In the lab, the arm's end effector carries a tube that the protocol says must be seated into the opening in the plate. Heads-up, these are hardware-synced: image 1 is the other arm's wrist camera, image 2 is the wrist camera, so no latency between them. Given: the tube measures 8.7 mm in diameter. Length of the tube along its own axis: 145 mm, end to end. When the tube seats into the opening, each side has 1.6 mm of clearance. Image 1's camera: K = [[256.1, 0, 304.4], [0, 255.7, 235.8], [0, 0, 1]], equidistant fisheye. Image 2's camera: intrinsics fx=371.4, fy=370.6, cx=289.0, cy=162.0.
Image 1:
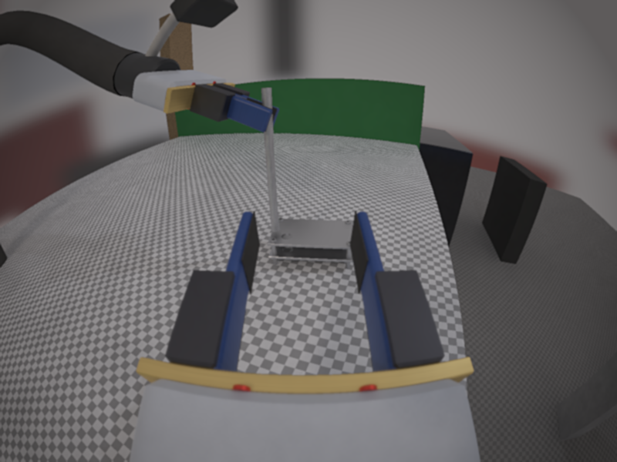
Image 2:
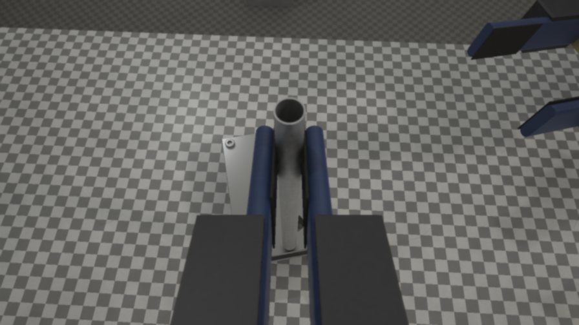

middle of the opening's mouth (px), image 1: [286, 236]
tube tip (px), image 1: [275, 229]
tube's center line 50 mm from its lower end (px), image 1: [272, 186]
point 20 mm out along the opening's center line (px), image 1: [285, 219]
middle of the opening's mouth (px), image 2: [294, 223]
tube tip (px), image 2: [289, 243]
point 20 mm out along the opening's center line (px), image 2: [295, 213]
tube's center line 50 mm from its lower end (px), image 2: [289, 218]
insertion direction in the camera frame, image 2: [0.00, 0.44, 0.90]
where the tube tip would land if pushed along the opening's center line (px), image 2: [289, 244]
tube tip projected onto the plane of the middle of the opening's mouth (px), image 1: [275, 233]
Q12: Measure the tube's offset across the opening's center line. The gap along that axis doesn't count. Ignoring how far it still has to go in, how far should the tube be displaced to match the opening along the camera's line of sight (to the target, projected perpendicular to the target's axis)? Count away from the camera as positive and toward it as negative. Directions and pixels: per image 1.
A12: -8.6 mm
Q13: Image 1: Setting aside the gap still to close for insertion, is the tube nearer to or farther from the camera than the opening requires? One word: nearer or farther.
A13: farther
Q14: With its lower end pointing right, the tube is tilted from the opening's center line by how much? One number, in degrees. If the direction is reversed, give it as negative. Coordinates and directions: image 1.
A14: 0
